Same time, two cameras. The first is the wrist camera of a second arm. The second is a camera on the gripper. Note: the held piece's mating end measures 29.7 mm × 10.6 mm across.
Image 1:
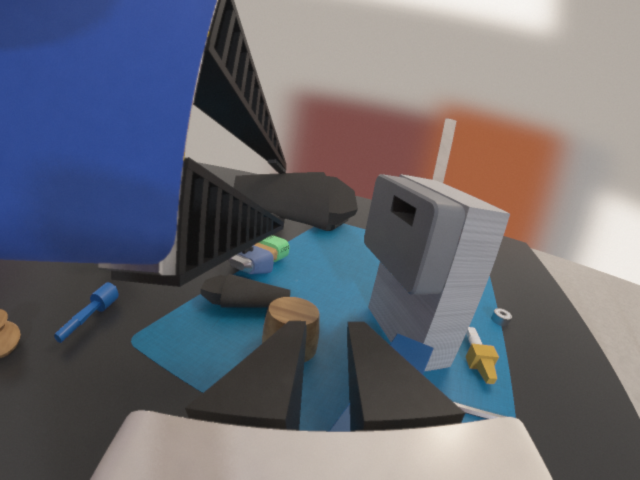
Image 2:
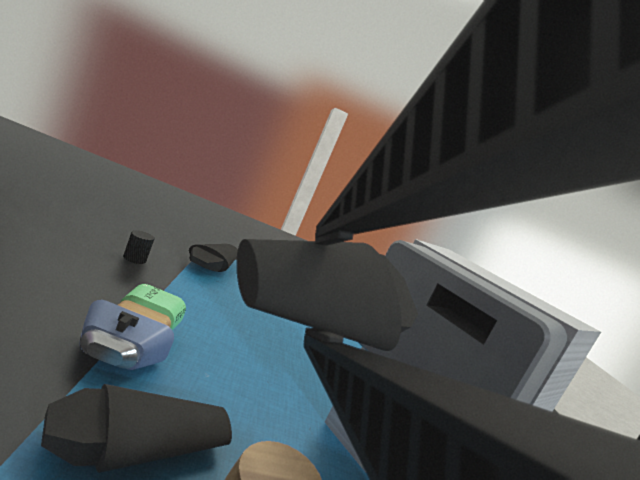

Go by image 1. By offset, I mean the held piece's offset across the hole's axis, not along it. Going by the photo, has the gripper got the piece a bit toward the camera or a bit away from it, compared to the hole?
A bit away from the camera, 7.6 mm.

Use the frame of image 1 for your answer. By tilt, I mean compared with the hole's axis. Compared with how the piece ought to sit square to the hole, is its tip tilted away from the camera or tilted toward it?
Toward it

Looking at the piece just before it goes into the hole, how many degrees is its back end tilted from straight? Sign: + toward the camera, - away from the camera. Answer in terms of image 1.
-3°

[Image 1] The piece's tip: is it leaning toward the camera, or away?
toward

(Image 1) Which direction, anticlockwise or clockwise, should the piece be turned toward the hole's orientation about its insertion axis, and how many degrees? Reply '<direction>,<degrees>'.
anticlockwise,33

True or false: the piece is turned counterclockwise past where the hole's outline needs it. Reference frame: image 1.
False

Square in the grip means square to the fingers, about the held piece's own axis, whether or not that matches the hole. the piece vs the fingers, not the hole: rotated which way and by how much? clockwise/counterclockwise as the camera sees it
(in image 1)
counterclockwise, 31°

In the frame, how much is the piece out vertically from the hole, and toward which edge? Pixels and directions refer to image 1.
1.3 mm, toward the top edge

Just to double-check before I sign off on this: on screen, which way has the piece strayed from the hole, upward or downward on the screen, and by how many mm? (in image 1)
Upward, 1.3 mm

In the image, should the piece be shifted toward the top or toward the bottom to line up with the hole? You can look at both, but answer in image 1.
Toward the bottom
